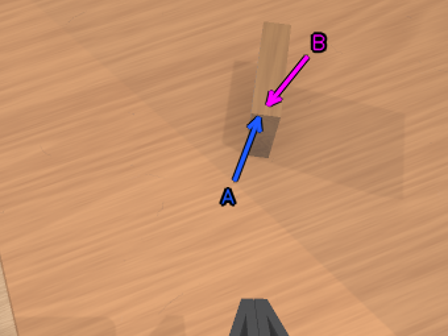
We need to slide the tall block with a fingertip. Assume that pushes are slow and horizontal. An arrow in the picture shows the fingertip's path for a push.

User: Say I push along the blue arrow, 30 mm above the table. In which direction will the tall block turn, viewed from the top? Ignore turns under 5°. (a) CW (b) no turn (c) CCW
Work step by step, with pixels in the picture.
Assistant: The push goes from [235, 179] to [258, 118].
In the picture, it goes mostly up.
The center of mass is at [266, 95]. Projected to the push's height, it's at [265, 100].
The push's line passes through the center of mass.
Pushing up, through the center of mass, slides it with almost no turn.
Answer: b
